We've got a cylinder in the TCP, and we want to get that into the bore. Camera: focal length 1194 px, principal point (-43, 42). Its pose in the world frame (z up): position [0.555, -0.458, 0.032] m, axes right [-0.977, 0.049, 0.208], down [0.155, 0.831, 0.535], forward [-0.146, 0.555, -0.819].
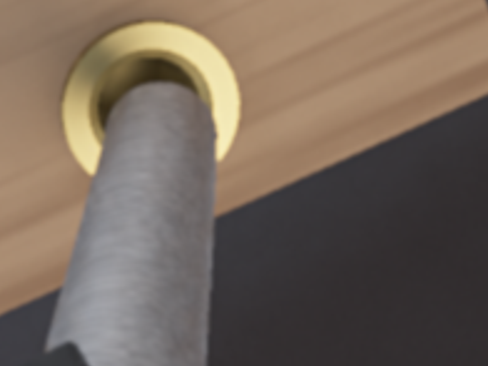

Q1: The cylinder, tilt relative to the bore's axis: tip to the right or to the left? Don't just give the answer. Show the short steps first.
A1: Tip at (162, 134)
50 mm back along its center line: (135, 293)
If it were straight, that would be at (244, 238)
The difference has a component of 102.0 px to the left
At about 7.91 px/mm, that's 102.0 / 7.91 = 12.9 mm
Its back end leans asin(12.9 / 50) = 15° that way, so its tip points to the right
Answer: Right
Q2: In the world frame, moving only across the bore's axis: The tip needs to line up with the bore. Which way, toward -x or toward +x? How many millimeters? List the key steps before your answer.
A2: Move to the right ≈ 2.0 mm, along [-0.98, 0.06, 0.18]
Move toward the bottom of the picture ≈ 0.7 mm, along [0.13, 0.92, 0.38]
x: 2.0 × -0.98 + 0.7 × 0.13 = -1.9 mm
Answer: -x, 1.9 mm
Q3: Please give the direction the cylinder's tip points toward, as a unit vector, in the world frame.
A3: [-0.40, 0.24, -0.88]
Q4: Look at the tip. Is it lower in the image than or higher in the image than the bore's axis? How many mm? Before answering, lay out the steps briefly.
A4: Tip at (162, 134), bore at (151, 110)
Gap along the axis ≈ 19.3 mm
Pushed straight in, it lands at (140, 106)
Its miss has a component of 3.7 px toward the top of the picture
Scale that way ≈ 5.37 px/mm
Offset = 3.7 / 5.37 = 0.7 mm
Answer: Higher, 0.7 mm
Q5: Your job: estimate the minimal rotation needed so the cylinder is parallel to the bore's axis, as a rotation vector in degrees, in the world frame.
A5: [7, -14, -7]
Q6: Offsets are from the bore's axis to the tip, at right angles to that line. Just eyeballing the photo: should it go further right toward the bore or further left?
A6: It should go further right.
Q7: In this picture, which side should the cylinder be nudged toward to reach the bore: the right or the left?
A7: It should be nudged toward the right.
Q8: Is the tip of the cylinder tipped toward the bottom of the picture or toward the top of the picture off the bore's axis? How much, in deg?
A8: Up, 9°
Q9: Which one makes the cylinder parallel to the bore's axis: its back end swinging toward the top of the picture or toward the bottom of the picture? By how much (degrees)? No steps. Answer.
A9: Up, 9°
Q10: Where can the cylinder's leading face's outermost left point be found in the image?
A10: (107, 128)
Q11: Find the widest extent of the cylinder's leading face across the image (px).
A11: 112 px
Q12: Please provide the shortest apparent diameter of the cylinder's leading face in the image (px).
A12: 100 px
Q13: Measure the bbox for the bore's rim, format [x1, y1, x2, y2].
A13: [98, 58, 203, 160]
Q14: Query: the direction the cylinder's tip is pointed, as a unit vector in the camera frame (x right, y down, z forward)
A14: [0.22, -0.33, 0.92]
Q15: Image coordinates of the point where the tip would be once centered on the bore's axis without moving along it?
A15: (173, 138)
